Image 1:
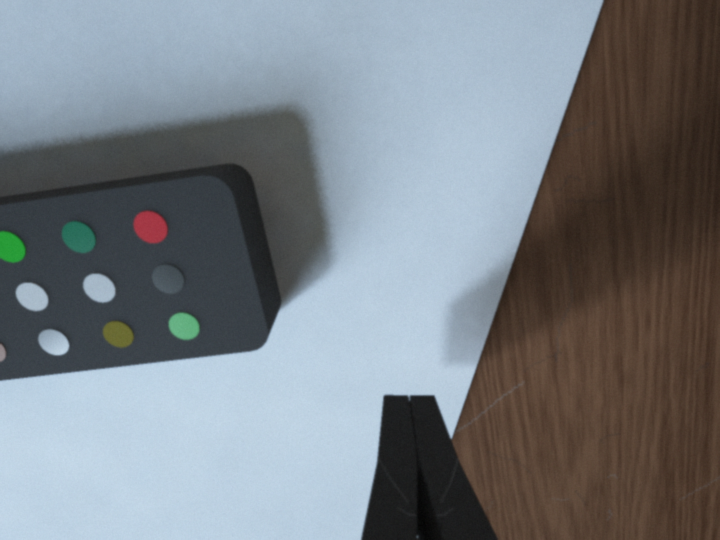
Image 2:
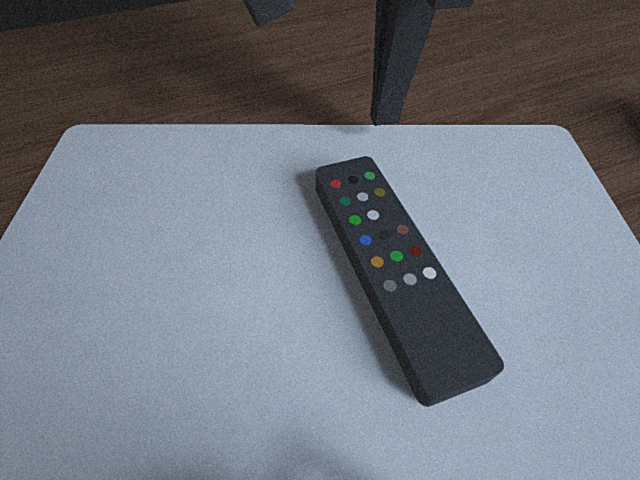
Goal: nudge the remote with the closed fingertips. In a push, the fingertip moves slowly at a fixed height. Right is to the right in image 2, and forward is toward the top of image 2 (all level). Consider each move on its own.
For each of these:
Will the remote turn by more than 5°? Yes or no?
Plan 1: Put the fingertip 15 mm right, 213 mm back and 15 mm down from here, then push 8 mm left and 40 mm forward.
No
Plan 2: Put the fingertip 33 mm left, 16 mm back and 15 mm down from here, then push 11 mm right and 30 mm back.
No
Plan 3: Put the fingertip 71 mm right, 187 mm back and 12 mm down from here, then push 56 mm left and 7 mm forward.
Yes
